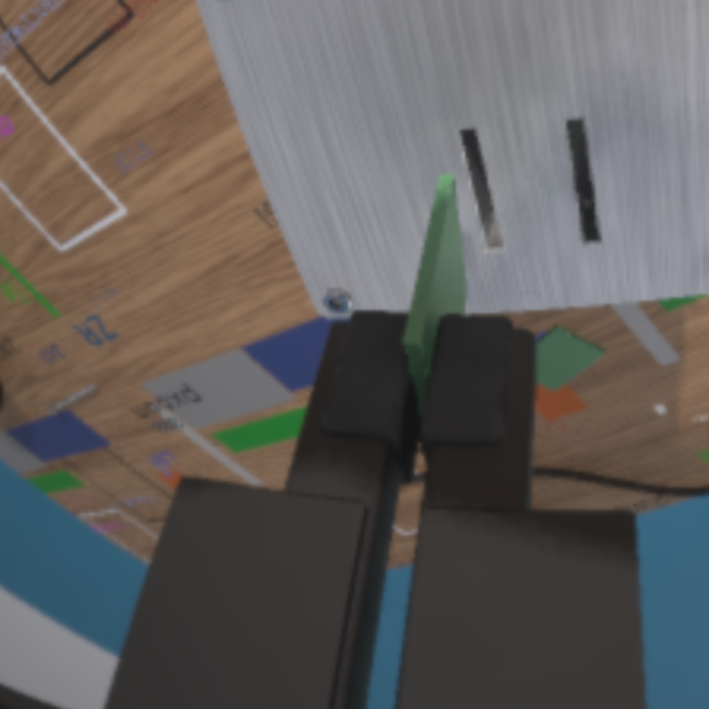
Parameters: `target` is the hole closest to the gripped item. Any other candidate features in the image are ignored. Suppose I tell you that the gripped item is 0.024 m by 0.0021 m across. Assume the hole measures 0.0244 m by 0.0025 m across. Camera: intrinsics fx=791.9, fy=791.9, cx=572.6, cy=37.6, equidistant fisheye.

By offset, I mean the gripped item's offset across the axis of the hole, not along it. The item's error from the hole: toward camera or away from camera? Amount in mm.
Away from camera, 2 mm.

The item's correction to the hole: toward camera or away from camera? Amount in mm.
Toward camera, 2 mm.

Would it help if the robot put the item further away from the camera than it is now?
No

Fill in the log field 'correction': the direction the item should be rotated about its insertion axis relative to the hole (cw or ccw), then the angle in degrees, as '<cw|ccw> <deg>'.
ccw 7

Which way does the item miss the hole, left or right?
left

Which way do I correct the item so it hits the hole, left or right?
right

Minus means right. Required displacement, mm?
-3 mm
